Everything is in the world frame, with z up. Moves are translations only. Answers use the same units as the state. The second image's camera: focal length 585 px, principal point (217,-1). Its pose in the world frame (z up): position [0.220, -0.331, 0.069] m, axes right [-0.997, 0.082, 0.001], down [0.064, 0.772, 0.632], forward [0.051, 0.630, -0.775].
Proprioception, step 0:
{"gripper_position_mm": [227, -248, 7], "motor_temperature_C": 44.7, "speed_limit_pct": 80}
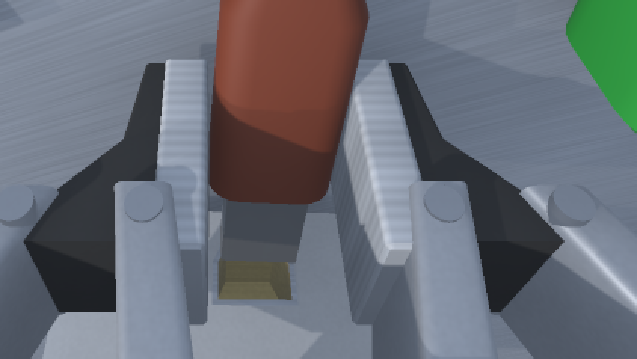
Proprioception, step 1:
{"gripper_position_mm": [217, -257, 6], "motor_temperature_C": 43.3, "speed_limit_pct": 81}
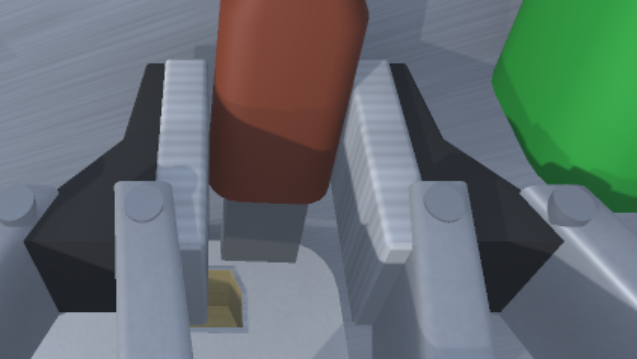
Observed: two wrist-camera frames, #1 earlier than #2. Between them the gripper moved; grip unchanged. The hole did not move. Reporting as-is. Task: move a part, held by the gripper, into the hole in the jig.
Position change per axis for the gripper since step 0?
[-10, -9, -1]
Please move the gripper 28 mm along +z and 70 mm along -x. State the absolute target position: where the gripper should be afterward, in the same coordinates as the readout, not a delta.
[147, -257, 34]
